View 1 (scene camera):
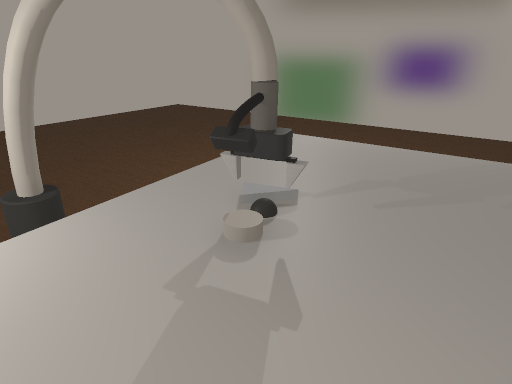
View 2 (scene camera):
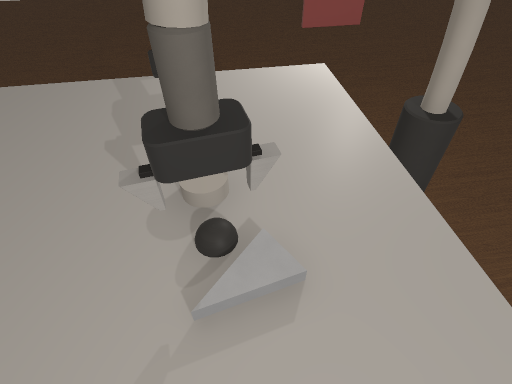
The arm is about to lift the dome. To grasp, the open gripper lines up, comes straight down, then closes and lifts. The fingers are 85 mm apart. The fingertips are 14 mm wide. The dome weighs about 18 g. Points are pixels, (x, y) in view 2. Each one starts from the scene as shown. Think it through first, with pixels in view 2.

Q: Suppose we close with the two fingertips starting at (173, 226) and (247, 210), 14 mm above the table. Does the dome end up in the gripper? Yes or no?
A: Way in: clear.
The fingers overlap it by 6 mm from their tips.
They meet a corner or a slope.
That's too steep for friction to hold.
Answer: No

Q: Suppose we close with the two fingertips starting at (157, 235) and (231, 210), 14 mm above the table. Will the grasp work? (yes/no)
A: Way in: clear.
The fingers overlap it by 6 mm from their tips.
They only catch its edge, so the first finger pushes it aside.
Answer: no
